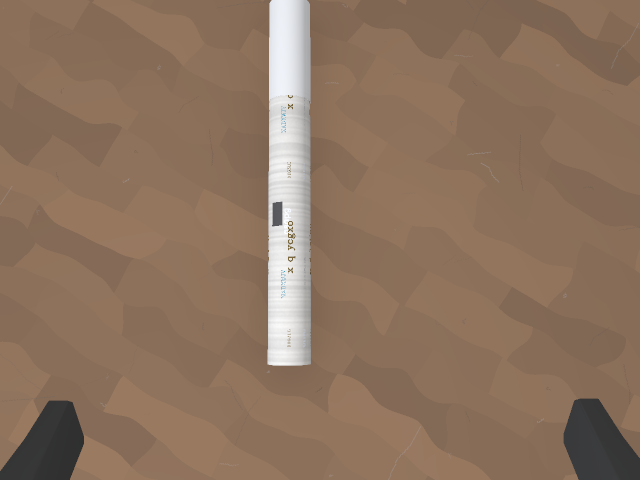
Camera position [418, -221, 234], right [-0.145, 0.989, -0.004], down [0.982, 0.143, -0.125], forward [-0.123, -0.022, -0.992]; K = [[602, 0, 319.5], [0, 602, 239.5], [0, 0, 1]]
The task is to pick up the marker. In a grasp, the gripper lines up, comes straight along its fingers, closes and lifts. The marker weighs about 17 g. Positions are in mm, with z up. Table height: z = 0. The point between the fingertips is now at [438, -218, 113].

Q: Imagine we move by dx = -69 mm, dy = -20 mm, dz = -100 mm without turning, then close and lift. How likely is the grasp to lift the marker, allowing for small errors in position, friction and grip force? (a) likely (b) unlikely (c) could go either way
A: a

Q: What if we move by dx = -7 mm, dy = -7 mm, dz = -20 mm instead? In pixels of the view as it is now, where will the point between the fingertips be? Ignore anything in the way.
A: [299, 368]

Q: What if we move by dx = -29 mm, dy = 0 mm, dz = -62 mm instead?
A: [336, 286]
